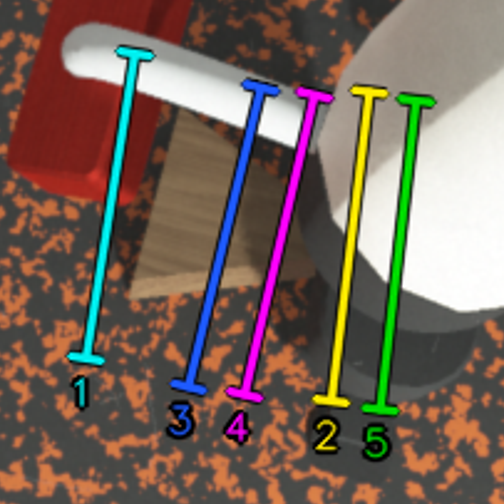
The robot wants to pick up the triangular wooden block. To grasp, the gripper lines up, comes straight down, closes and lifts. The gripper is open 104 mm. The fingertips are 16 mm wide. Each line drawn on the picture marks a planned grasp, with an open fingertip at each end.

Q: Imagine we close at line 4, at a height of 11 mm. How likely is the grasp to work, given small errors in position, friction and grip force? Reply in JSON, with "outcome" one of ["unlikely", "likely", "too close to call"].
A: {"outcome": "likely"}
